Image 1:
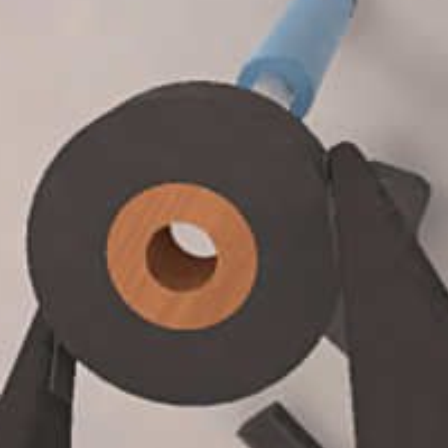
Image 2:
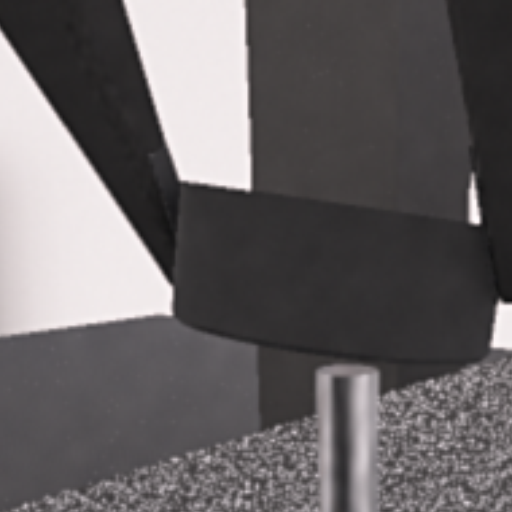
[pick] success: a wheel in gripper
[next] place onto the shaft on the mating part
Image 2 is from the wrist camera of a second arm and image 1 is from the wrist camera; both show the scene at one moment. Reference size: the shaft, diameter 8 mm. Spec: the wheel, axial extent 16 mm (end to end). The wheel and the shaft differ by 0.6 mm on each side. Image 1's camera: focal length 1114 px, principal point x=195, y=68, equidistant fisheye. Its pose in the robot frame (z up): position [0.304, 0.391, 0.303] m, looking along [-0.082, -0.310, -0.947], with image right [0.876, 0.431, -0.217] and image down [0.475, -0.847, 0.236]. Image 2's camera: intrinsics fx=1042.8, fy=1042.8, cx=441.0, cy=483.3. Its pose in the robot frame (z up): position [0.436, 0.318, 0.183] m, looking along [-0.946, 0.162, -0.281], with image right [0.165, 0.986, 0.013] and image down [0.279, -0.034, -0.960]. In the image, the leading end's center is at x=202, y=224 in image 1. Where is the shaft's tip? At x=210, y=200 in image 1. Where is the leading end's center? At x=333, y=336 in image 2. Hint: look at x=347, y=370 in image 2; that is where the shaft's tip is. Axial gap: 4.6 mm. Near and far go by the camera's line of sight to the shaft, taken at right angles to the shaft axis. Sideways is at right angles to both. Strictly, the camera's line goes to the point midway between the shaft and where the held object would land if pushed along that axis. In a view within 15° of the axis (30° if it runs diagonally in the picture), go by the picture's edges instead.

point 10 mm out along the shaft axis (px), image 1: x=195, y=226
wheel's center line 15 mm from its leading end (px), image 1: x=183, y=254
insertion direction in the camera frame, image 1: [0.22, -0.24, 0.95]
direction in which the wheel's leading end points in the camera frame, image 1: [0.17, -0.11, 0.98]
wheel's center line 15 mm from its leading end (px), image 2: x=347, y=216
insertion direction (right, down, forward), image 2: [-0.01, 0.96, 0.28]
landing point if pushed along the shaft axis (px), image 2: x=333, y=371
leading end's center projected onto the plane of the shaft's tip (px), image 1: x=209, y=213

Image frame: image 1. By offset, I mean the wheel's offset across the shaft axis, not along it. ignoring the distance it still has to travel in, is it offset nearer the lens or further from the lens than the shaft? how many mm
further from the lens, 1.8 mm

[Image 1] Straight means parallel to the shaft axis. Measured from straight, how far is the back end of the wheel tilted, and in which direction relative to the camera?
8°, toward the camera

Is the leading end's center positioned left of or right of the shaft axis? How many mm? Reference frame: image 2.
left, 1.7 mm

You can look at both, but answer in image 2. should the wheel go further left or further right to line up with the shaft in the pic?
further right

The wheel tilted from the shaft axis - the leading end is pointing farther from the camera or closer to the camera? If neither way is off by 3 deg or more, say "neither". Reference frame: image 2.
neither

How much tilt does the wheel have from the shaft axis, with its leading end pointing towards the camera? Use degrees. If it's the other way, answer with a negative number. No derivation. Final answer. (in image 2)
1
